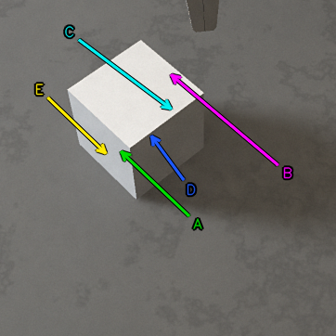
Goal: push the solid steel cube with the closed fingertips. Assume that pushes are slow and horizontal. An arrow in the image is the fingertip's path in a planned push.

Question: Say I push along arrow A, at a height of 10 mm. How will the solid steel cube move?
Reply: It slides, and turns clockwise by about 40° (seen from above).
